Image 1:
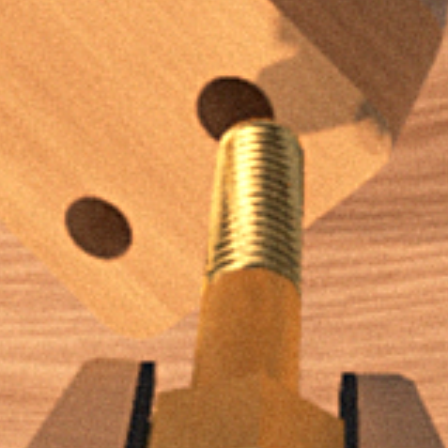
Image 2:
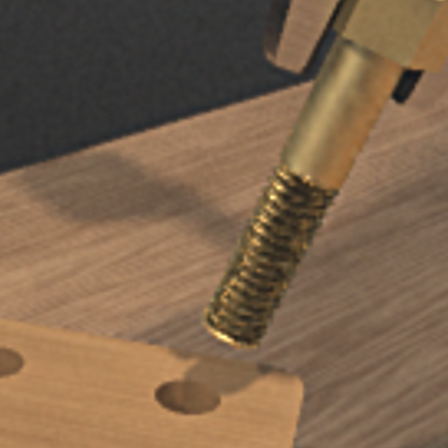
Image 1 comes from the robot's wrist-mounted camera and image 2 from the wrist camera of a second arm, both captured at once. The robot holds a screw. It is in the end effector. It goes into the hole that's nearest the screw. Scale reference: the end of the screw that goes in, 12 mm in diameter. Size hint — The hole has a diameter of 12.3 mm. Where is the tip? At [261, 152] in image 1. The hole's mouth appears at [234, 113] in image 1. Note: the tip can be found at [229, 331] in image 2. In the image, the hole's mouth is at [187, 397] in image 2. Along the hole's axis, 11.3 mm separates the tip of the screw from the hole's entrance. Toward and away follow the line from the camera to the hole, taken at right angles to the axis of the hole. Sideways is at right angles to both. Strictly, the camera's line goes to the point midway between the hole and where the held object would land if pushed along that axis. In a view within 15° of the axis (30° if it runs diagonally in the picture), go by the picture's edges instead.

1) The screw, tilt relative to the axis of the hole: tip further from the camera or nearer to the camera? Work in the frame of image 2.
Nearer

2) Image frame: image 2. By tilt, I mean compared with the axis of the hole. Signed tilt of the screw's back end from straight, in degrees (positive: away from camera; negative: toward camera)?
+4°

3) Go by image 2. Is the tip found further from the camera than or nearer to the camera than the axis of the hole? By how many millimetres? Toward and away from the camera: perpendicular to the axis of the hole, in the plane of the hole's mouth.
Further, 5.2 mm

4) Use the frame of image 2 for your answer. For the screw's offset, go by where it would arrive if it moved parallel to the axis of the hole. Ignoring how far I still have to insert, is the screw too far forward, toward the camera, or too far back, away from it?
It's too far back.
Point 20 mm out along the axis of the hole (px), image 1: [184, 176]
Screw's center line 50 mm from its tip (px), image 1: [241, 425]
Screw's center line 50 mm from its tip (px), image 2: [368, 55]
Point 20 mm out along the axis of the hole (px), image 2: [200, 295]
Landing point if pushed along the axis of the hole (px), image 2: [221, 387]
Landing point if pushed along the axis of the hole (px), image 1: [286, 117]

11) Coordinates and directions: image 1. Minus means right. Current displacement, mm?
-6.4 mm

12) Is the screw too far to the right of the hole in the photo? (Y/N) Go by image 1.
Y

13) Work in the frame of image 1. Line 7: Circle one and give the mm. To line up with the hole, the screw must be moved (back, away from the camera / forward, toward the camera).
Back, away from the camera, 4.6 mm

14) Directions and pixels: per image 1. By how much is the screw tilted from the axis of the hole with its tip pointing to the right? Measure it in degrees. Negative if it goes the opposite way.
-18
